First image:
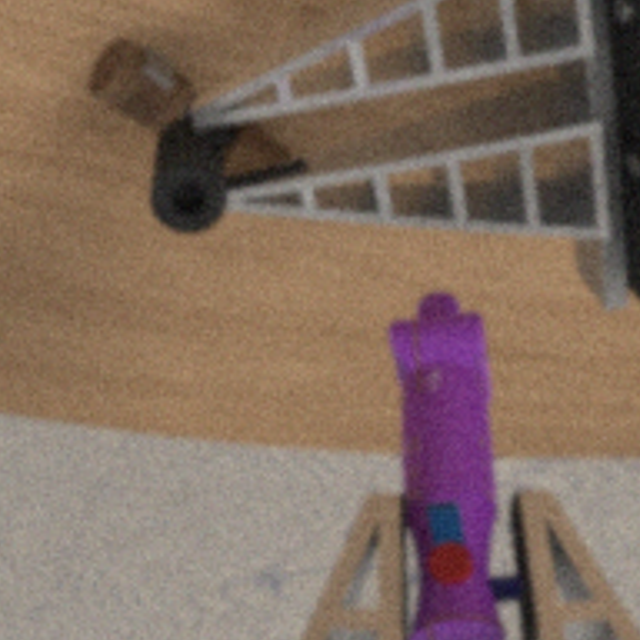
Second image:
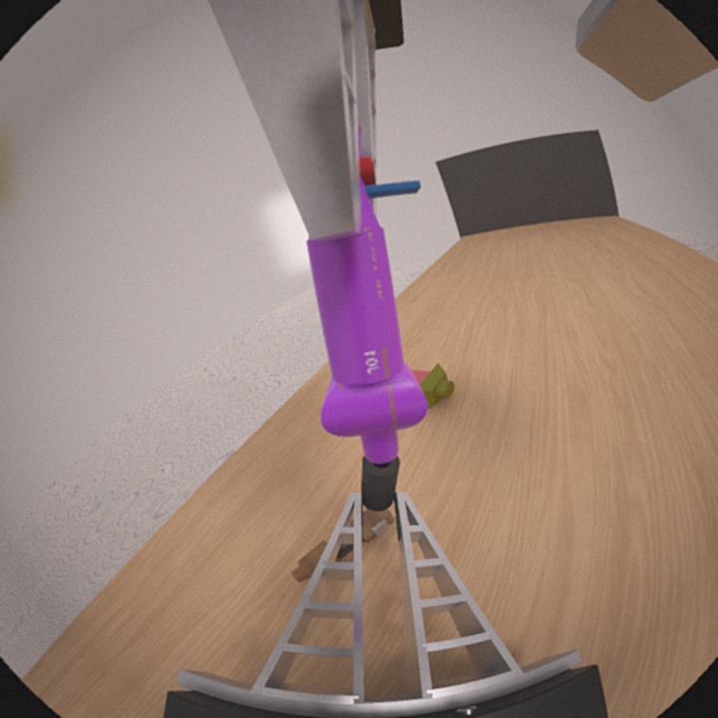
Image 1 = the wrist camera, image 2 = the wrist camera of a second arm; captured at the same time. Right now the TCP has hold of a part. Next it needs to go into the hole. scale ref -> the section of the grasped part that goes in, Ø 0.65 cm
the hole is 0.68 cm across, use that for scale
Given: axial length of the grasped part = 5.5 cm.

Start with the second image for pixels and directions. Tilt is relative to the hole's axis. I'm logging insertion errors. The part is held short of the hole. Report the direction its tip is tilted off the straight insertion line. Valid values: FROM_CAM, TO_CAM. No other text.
TO_CAM

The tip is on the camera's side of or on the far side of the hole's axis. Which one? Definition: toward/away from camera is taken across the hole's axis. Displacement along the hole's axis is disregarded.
Camera's side

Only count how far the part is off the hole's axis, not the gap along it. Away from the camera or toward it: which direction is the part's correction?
Away from the camera.
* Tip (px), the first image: (438, 305)
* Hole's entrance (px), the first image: (188, 200)
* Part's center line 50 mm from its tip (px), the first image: (455, 602)
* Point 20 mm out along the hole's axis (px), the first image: (185, 253)
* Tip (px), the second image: (381, 454)
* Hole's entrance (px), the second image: (381, 461)
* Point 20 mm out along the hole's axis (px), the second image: (385, 421)
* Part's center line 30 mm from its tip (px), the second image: (353, 285)
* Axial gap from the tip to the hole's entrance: 43.3 mm
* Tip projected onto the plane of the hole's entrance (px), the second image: (370, 552)
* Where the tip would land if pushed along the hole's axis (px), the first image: (390, 182)
